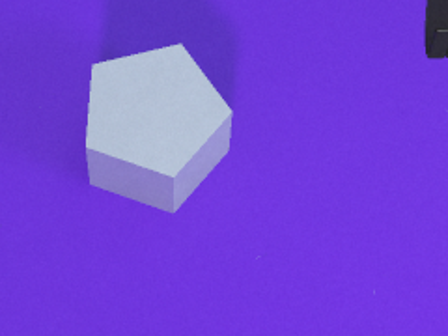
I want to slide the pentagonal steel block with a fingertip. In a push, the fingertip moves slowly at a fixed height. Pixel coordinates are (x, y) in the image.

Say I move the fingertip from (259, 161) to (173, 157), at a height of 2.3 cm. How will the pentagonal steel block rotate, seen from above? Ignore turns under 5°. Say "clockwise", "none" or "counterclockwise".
clockwise

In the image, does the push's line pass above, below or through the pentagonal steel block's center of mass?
Below it

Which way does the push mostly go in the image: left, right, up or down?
left
